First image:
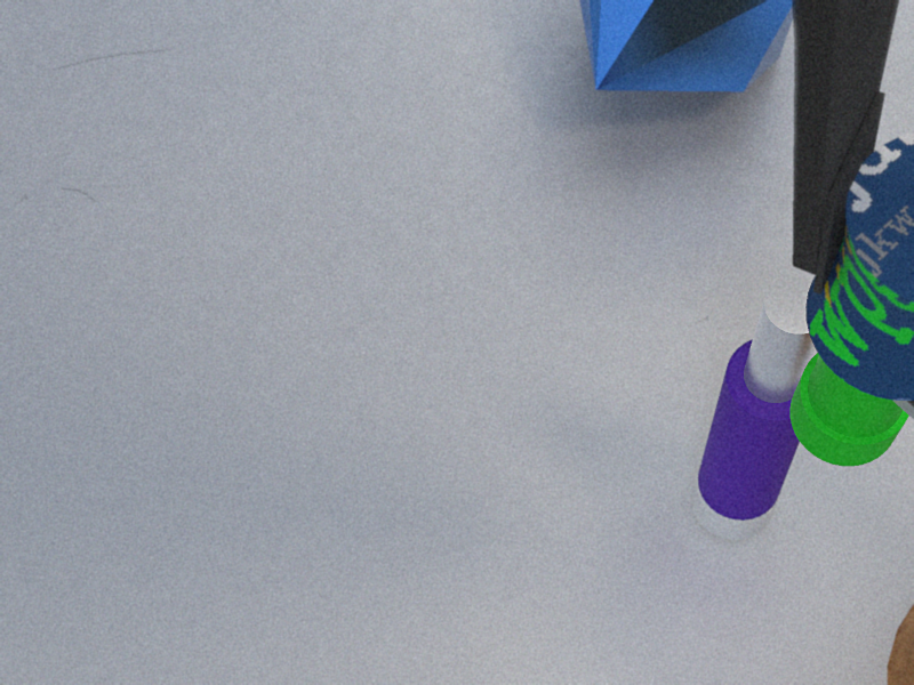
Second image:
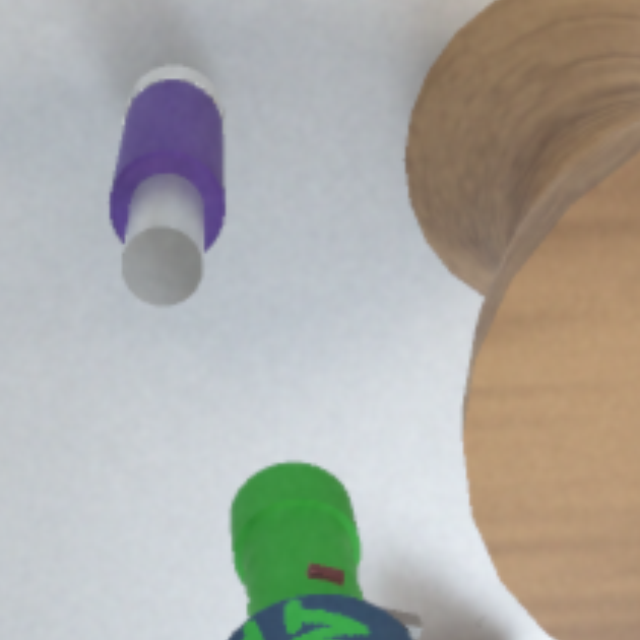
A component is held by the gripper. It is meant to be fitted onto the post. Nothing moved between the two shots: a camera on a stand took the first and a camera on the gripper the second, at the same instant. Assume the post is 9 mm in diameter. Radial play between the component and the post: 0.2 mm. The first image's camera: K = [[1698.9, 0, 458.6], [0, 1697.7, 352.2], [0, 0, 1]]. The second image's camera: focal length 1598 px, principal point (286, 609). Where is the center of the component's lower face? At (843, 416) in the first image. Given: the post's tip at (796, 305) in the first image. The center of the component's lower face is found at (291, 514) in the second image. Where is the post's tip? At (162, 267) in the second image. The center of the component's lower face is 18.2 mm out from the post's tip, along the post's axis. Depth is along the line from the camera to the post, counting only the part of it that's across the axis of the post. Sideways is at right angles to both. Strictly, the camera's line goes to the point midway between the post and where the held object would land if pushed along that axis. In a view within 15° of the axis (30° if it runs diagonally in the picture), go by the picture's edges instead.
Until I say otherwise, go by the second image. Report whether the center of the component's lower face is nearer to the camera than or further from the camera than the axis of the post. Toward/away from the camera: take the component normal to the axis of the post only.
Further
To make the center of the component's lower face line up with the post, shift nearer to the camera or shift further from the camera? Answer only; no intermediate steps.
Nearer
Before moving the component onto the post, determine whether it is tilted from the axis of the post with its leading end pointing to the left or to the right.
Left
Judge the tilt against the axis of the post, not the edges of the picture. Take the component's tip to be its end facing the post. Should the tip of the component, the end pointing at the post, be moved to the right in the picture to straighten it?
Yes
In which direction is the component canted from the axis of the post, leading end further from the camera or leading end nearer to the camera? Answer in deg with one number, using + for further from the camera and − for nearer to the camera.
-4
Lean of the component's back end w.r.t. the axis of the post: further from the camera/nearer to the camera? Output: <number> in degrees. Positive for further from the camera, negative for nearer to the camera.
+4
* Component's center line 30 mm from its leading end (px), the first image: (896, 317)
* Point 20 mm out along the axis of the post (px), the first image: (821, 230)
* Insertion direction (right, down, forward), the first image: [0.02, 0.46, 0.89]
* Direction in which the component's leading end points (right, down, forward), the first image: [0.02, 0.39, 0.92]
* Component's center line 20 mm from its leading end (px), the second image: (307, 619)
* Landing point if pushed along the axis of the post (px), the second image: (284, 445)
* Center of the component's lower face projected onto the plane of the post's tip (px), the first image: (818, 474)
